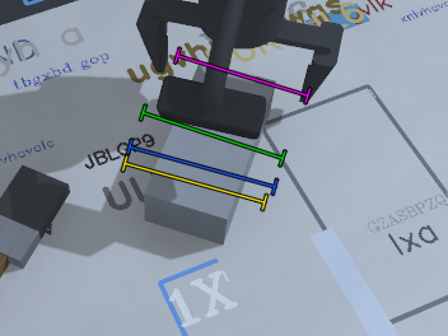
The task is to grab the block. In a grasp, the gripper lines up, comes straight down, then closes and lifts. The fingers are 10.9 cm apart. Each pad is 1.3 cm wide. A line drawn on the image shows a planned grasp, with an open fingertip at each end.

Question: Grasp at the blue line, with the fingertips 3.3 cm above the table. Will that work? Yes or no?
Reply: Yes
